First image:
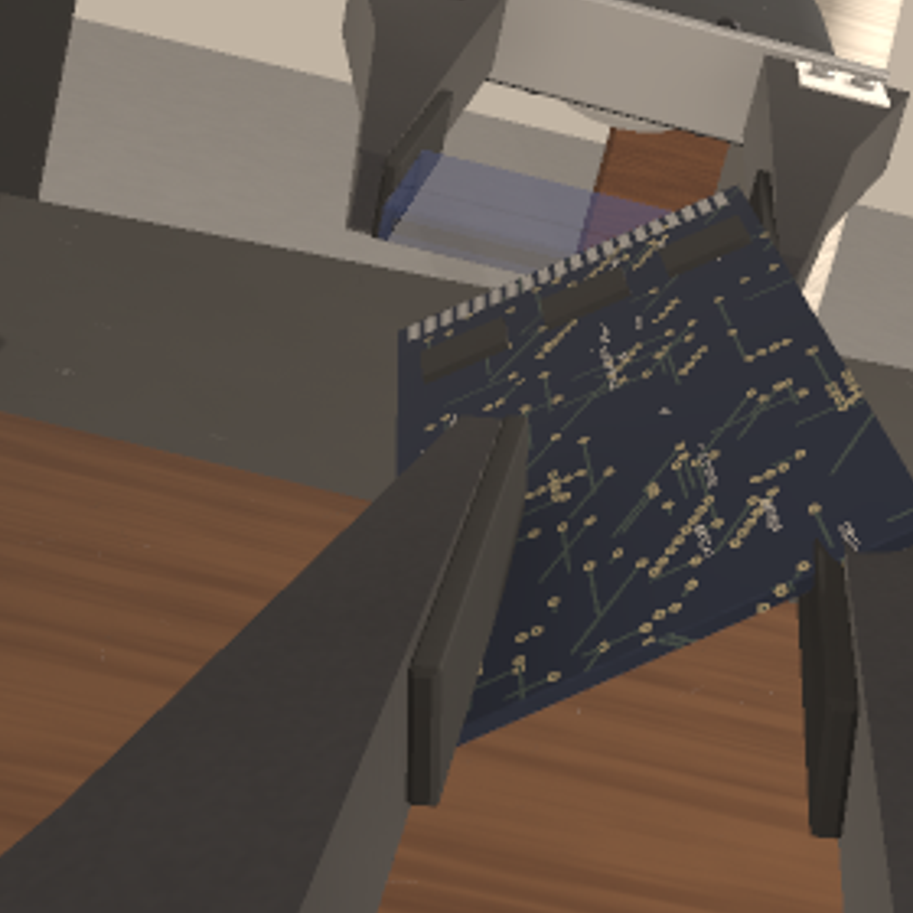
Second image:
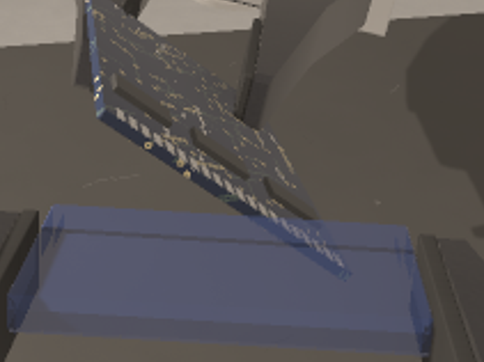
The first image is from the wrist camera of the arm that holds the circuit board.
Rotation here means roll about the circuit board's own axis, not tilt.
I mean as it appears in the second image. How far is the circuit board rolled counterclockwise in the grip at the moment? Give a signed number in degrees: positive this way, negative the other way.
-25
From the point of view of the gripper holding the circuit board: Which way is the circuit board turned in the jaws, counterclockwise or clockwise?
counterclockwise
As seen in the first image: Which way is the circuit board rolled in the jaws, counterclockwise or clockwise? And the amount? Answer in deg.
25° counterclockwise
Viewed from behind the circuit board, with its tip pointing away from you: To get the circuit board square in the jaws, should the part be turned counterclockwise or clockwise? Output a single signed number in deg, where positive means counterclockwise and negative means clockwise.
-25
